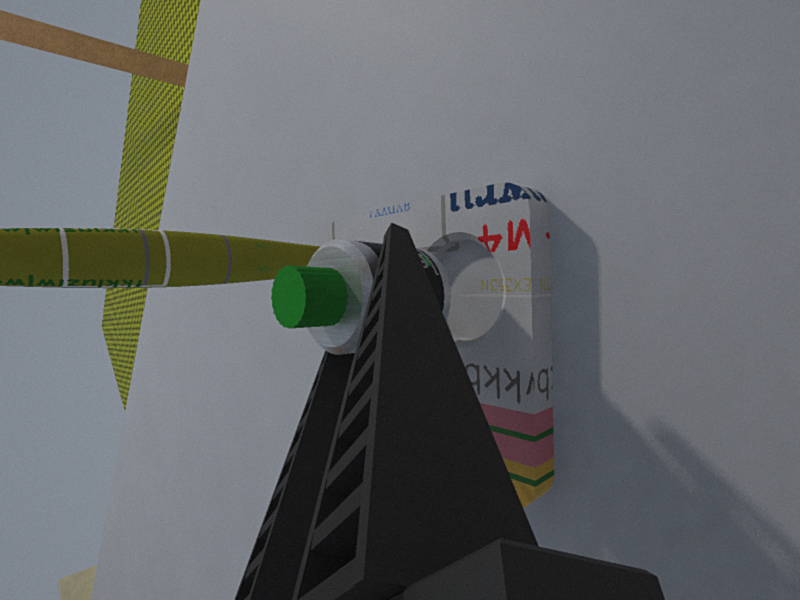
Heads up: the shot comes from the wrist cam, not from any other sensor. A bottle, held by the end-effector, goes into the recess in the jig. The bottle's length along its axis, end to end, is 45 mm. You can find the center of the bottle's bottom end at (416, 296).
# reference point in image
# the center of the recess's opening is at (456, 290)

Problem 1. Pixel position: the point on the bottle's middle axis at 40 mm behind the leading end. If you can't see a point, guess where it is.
(306, 297)
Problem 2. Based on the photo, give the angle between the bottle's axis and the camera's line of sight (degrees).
42°
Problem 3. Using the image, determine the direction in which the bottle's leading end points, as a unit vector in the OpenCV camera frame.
[0.69, -0.01, 0.72]
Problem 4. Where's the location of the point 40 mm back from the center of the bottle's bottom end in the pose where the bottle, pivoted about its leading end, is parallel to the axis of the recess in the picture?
(301, 304)
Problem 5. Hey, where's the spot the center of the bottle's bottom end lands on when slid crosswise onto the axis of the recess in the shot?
(432, 291)
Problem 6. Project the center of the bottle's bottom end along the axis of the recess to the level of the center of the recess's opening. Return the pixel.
(440, 294)
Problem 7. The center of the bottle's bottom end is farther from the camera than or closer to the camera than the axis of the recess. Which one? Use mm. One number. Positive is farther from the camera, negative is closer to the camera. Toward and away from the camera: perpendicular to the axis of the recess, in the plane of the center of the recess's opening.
7
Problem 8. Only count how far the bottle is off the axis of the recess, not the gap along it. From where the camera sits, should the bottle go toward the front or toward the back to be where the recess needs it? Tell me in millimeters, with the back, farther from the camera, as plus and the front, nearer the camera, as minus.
-7 mm
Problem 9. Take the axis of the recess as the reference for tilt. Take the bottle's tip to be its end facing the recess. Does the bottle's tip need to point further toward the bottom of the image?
No
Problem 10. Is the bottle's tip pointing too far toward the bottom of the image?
Yes
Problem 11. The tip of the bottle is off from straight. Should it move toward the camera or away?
toward
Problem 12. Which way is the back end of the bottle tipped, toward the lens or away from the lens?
Toward the lens
